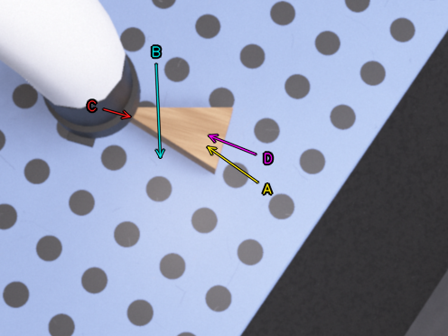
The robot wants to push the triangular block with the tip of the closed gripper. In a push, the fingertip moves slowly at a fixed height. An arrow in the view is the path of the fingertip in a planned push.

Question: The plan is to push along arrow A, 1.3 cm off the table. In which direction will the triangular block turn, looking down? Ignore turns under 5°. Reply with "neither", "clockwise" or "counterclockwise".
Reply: neither
